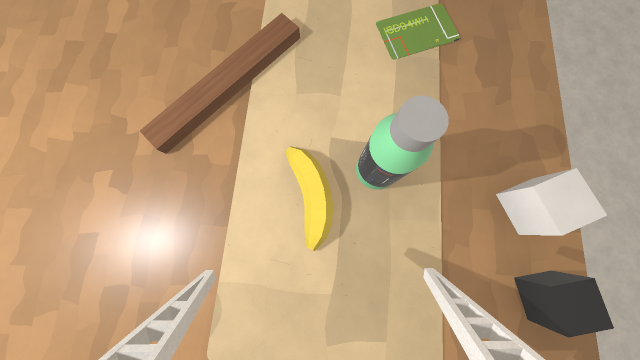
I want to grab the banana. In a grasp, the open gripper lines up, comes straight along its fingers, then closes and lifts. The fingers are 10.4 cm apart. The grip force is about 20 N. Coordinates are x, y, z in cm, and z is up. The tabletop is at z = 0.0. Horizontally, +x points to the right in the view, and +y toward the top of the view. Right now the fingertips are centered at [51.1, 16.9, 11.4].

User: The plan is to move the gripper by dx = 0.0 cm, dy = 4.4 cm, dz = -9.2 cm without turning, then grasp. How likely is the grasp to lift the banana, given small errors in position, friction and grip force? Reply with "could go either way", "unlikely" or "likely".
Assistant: could go either way
